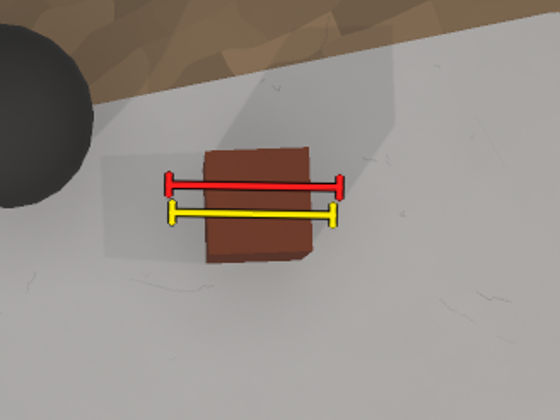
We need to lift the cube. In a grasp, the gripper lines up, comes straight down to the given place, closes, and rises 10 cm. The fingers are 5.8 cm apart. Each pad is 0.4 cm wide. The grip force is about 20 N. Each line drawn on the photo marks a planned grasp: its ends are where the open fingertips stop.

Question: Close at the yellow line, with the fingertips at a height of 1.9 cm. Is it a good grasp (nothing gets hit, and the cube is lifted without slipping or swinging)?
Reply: Yes
